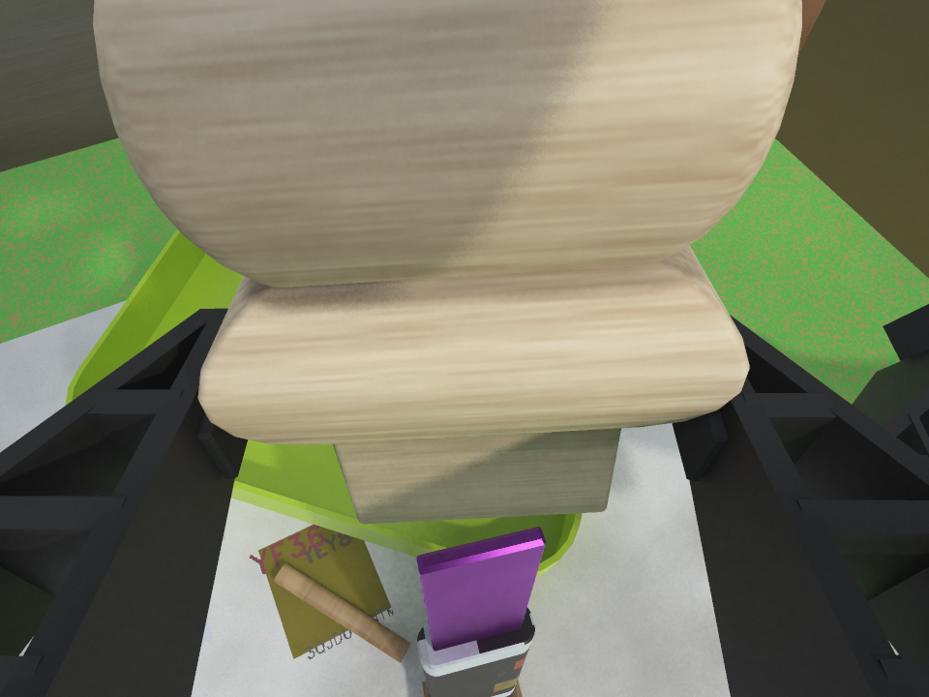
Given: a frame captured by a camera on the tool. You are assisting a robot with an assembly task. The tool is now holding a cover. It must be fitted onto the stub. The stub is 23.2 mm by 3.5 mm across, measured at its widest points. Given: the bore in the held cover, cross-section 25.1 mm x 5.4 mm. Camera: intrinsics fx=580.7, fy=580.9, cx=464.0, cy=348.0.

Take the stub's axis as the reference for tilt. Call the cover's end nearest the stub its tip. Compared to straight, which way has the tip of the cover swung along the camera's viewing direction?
Toward the camera
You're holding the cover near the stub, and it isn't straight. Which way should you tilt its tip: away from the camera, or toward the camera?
away
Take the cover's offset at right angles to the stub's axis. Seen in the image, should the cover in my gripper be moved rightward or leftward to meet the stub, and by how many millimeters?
Rightward, 1 mm
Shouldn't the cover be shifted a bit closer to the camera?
Yes
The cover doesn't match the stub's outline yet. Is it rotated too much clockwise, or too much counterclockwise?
It's rotated too much clockwise.
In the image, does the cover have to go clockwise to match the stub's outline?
No.
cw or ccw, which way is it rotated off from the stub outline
cw
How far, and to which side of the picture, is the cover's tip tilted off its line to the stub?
4° to the right
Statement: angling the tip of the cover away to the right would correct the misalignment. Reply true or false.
false
